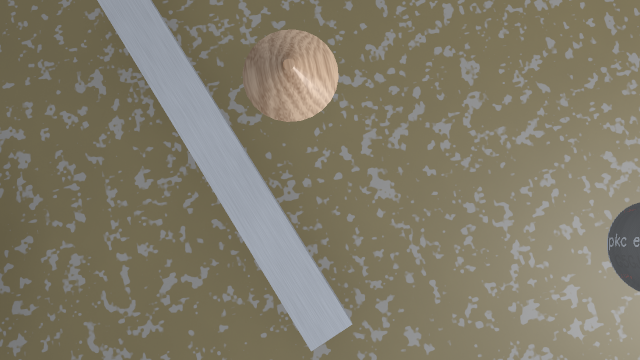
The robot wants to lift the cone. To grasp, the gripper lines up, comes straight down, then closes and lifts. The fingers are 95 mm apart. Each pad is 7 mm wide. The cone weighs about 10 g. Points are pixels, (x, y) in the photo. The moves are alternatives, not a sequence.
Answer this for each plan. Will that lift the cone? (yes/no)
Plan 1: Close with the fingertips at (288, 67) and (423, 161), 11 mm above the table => no
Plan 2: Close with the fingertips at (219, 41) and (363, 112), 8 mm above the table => no
